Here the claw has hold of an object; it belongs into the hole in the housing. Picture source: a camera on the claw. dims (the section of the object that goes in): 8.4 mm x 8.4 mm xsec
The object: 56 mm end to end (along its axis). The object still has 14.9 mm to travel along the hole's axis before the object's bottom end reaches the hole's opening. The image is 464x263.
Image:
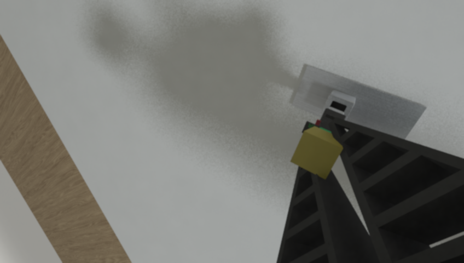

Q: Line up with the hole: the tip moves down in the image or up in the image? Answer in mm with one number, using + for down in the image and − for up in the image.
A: 0.0

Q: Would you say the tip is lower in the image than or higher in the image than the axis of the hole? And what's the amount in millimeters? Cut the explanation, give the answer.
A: 0.0 mm

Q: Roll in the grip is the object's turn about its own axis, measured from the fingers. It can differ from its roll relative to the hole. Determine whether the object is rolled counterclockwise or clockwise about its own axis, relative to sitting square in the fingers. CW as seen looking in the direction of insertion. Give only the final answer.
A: counterclockwise
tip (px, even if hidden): (333, 115)
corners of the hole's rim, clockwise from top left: (332, 100), (347, 105), (340, 118), (326, 113)
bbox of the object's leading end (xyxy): [323, 106, 344, 125]
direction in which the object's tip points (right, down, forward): [0.48, -0.31, 0.82]
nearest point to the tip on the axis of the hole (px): (333, 115)
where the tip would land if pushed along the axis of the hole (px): (336, 109)
